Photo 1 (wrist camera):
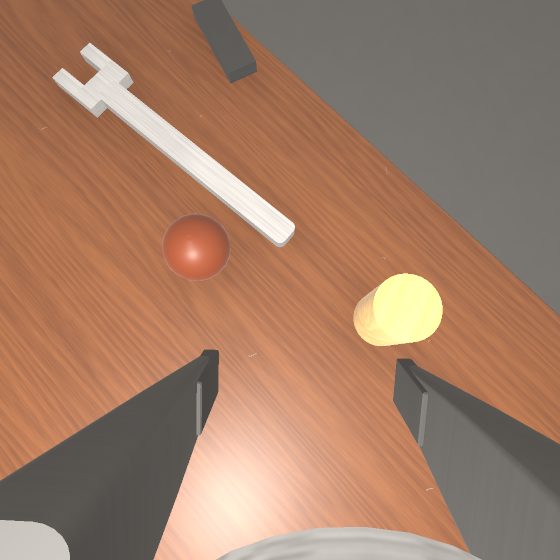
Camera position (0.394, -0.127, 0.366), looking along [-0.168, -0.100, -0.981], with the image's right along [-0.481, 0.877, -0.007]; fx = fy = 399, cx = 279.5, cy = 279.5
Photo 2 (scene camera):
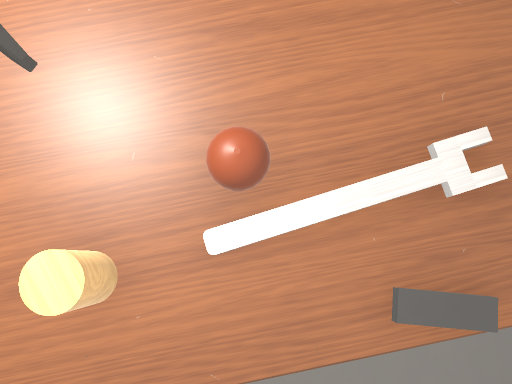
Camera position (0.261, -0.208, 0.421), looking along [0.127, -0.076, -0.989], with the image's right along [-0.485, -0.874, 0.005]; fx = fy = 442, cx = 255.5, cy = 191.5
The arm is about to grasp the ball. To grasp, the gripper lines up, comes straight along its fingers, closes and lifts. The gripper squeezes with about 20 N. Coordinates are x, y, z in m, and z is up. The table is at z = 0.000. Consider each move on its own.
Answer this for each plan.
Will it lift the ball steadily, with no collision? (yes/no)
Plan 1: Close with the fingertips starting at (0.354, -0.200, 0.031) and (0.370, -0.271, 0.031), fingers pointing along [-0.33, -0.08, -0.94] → yes
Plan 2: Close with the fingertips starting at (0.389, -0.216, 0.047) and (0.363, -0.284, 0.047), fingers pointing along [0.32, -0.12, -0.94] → no
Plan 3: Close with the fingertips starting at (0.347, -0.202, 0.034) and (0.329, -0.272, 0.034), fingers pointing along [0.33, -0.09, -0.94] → yes
